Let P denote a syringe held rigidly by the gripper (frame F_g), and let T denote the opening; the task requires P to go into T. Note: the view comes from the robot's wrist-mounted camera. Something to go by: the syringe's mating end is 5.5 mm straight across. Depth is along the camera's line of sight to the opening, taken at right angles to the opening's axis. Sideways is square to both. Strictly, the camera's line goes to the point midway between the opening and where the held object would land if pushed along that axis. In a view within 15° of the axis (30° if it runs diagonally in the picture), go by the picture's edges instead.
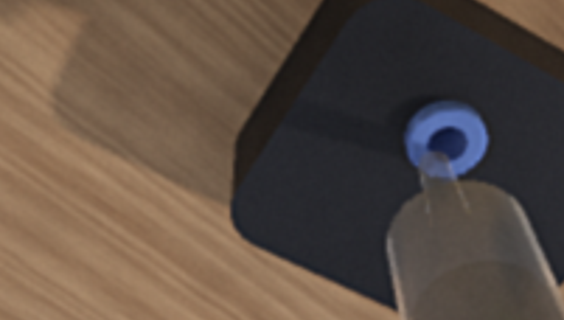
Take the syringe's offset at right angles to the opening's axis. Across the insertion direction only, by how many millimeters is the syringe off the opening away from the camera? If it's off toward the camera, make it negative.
+1.9 mm
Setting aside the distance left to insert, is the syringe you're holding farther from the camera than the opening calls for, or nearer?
Farther
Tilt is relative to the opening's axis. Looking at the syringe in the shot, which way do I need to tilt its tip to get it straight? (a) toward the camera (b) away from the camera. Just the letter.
a
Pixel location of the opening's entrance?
[447, 144]
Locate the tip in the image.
[433, 164]
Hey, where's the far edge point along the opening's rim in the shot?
[452, 161]
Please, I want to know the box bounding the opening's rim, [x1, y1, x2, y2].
[426, 126, 468, 162]
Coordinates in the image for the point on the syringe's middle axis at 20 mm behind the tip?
[457, 240]
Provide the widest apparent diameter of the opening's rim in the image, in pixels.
42
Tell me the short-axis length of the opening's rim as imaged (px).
35
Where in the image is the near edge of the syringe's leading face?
[429, 152]
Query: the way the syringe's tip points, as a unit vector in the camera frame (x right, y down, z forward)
[0.00, -0.48, 0.88]
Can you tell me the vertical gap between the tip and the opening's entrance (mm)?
1.0
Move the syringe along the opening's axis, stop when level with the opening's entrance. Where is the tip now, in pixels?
[432, 160]
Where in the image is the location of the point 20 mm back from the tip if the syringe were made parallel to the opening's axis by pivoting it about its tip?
[458, 244]
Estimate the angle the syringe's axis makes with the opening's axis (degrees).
2
